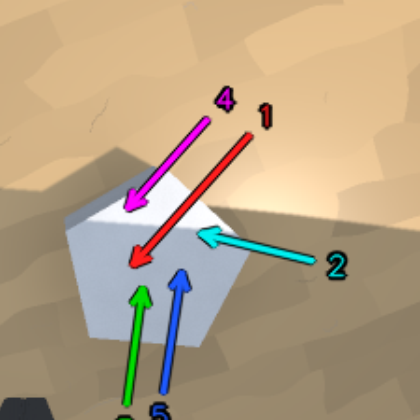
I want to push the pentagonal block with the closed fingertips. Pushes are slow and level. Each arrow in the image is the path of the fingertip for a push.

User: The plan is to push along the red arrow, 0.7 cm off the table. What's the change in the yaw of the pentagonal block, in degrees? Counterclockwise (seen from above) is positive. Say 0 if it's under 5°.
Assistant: 0
